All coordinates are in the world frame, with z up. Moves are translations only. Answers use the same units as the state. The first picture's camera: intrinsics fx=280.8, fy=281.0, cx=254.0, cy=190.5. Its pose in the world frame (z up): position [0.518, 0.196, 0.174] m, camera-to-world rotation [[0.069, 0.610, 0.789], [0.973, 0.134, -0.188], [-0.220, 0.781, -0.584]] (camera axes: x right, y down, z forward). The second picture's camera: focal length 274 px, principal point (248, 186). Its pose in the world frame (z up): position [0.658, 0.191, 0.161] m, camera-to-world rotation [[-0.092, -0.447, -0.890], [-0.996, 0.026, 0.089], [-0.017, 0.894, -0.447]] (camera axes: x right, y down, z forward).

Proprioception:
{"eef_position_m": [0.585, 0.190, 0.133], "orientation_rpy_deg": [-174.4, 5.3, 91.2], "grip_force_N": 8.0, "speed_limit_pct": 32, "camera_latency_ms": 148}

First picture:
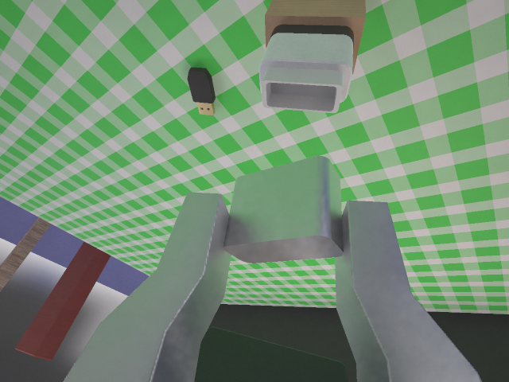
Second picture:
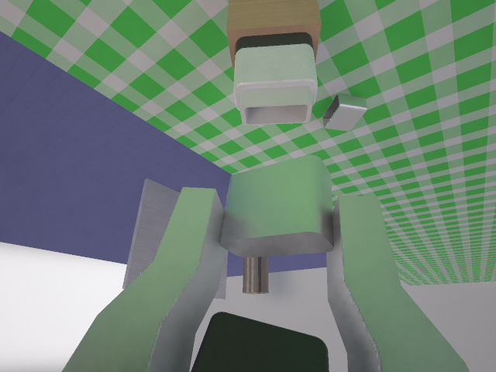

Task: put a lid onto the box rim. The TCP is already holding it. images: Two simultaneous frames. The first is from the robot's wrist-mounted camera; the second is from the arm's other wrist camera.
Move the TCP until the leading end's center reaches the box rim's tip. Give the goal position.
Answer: [0.578, 0.190, 0.102]
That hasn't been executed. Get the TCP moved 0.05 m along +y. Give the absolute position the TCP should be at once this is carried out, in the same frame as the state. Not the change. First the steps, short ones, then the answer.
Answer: Now at [0.585, 0.190, 0.133]
Move by [0.000, 0.050, 0.000]
x: 0.585 + 0.000 = 0.585
y: 0.190 + 0.050 = 0.240
z: 0.133 + 0.000 = 0.133
So: [0.585, 0.240, 0.133]
